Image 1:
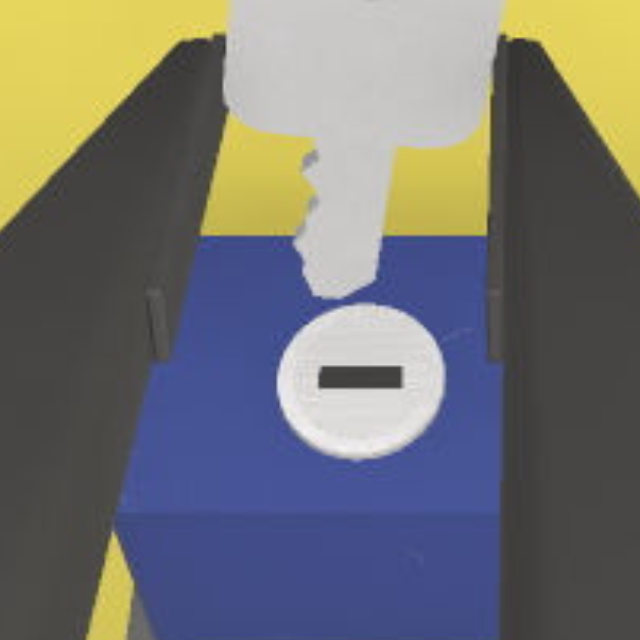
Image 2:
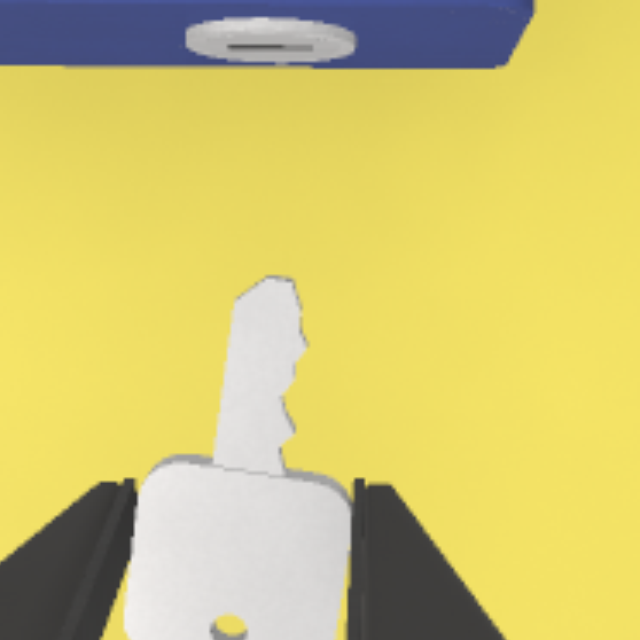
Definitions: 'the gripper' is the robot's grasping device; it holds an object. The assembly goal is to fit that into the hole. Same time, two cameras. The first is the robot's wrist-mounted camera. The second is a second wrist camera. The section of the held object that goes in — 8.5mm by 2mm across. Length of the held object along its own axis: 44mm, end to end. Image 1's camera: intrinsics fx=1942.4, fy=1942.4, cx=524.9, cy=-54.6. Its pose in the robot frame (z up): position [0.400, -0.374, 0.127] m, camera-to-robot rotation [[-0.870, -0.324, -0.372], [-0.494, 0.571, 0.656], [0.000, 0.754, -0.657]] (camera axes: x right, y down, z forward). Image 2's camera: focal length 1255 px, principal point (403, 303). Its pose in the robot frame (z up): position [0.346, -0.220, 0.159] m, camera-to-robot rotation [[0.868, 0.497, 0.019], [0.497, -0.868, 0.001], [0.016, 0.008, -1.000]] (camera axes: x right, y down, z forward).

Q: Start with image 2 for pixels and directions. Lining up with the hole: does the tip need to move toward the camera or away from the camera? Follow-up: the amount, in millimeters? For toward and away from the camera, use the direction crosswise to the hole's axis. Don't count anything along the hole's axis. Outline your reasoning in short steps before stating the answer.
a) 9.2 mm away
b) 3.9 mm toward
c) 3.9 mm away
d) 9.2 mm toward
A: Image 2: tip at (280, 278), hole at (271, 47)
Image 1: tip at (328, 289), hole at (360, 377)
Let g be the gap along the axis, d the offset away from image 2's camera, and s the offset to the right in image 2
s ≈ 1.0 mm
In image 2 it looks 23.2 mm out along the axis: 0.98 g + 0.19 d = 23.2
In image 1 it looks 8.6 mm out along the axis: 0.48 g + 0.85 d + 0.22 s = 8.6
Solving: g = 24.4 mm, d = -3.9 mm
Answer: c
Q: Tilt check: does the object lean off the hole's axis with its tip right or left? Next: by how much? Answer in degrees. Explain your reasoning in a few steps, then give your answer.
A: Tip at (280, 278)
30 mm back along its center line: (241, 547)
If it were straight, that would be at (279, 569)
The difference has a component of 38.1 px left
At about 9.55 px/mm, that's 38.1 / 9.55 = 4.0 mm
Its tail end leans asin(4.0 / 30) = 8° that way, so its tip points right
Answer: right, 8 deg
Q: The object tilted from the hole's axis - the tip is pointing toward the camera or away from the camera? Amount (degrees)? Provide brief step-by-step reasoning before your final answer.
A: If it were straight, the object would be seen about 89° from end-on
It's seen about 102° from end-on
Its tail end leans 102 - 89 = 13° away from the camera, so its tip points toward the camera
Answer: toward, 13 deg
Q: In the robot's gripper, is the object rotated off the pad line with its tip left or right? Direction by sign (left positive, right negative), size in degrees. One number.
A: -9
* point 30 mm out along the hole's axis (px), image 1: (340, 223)
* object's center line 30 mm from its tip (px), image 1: (360, 52)
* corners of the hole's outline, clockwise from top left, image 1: (319, 366), (403, 366), (402, 387), (318, 387)
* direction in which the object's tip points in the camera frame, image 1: [-0.15, 0.79, 0.59]
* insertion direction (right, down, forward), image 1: [0.00, 0.66, 0.75]
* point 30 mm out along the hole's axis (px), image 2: (270, 331)
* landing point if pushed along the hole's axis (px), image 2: (280, 40)
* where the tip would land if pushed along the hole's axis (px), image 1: (346, 410)
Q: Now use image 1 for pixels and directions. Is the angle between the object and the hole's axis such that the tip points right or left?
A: left
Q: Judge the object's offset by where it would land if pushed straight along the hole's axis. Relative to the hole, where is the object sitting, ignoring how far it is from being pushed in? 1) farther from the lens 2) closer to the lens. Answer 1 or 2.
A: 2
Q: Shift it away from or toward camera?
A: Away
